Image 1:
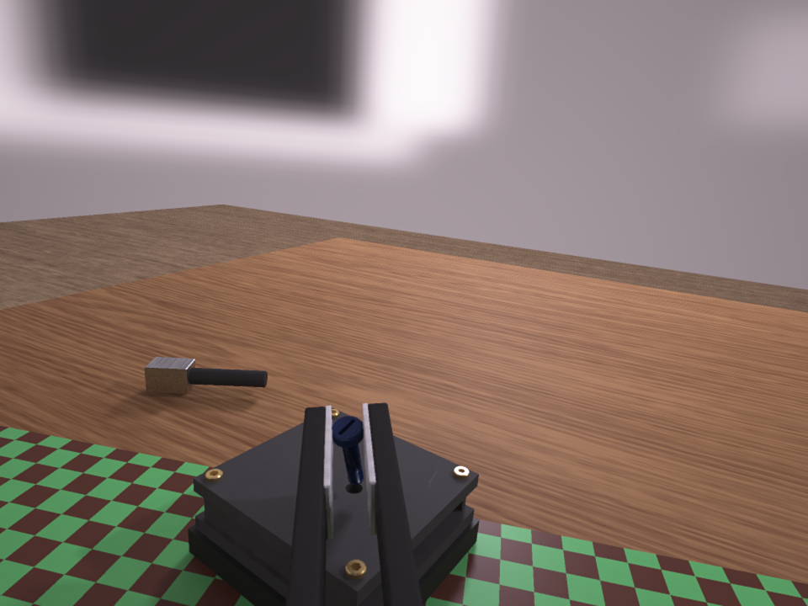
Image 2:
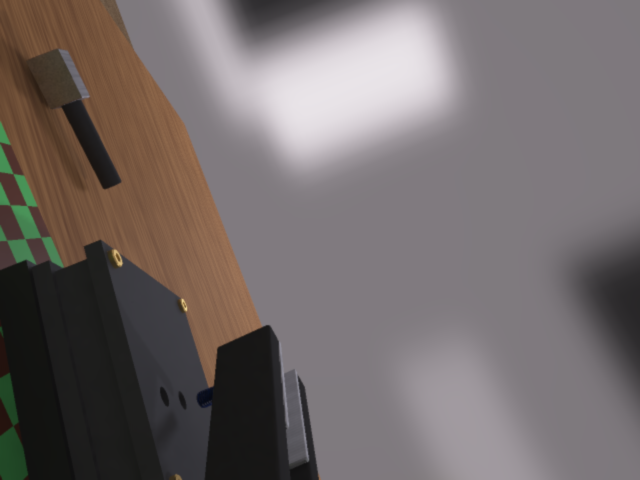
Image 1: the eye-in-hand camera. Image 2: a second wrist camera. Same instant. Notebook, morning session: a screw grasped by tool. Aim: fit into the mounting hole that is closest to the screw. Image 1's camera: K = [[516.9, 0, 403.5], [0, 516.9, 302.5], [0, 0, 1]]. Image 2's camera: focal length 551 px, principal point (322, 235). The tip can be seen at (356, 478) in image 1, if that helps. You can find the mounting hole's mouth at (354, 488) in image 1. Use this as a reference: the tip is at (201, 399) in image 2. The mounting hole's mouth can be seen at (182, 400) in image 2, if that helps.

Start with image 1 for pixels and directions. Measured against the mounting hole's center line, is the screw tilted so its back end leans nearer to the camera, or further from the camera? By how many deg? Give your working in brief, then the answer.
If it were straight, the screw would be seen about 54° from end-on
It's seen about 37° from end-on
Its back end leans 54 - 37 = 17° nearer to the camera, so its tip points further from the camera
Final answer: 17 degrees nearer
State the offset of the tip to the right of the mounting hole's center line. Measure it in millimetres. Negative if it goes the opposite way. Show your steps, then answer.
Tip at (356, 478), mounting hole at (354, 488)
Gap along the axis ≈ 7.0 mm
Pushed straight in, it lands at (355, 494)
Its miss has a component of 1.5 px to the right
Scale that way ≈ 2.6 px/mm
Offset = 1.5 / 2.6 = 0.6 mm
Final answer: 0.6
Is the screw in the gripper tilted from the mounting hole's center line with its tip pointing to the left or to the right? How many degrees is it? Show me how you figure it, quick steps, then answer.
Tip at (356, 478)
20 mm back along its center line: (349, 443)
If it were straight, that would be at (358, 432)
The difference has a component of 7.9 px to the left
At about 2.77 px/mm, that's 7.9 / 2.77 = 2.9 mm
Its back end leans asin(2.9 / 20) = 8° that way, so its tip points to the right
Final answer: 8 degrees right
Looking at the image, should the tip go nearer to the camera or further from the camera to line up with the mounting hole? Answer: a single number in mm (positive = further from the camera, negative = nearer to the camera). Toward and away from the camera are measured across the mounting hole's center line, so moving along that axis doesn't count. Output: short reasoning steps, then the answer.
Image 1: tip at (356, 478), mounting hole at (354, 488)
Image 2: tip at (201, 399), mounting hole at (182, 400)
Let g be the gap along the axis, d the offset away from image 1's camera, and s the offset to the right in image 1
s ≈ 0.6 mm
In image 1 it looks 3.3 mm out along the axis: 0.8 g + 0.59 d = 3.3
In image 2 it looks 2.4 mm across the axis (down is positive): -0.47 d + 0.88 s = 2.4
Solving: g = 7.1 mm, d = -4.0 mm
Final answer: 4.0
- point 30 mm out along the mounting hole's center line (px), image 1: (357, 419)
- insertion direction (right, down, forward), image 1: [-0.07, 0.96, 0.28]
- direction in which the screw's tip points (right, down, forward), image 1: [0.06, 0.82, 0.57]
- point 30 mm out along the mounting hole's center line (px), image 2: (262, 366)
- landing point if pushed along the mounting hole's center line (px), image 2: (182, 408)
